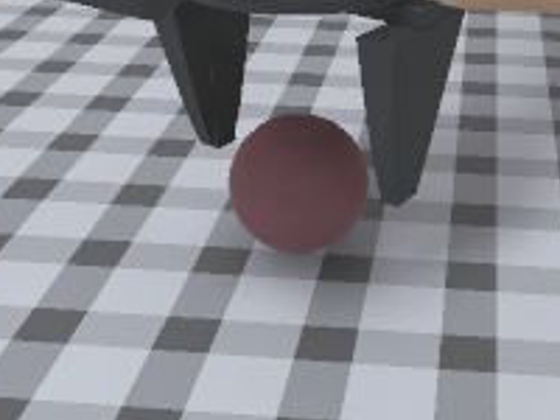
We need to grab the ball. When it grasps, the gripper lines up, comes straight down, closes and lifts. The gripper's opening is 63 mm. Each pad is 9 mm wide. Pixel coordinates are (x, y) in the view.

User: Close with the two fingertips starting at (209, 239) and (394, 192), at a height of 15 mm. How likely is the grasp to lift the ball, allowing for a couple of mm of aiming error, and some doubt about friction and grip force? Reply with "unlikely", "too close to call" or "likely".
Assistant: likely
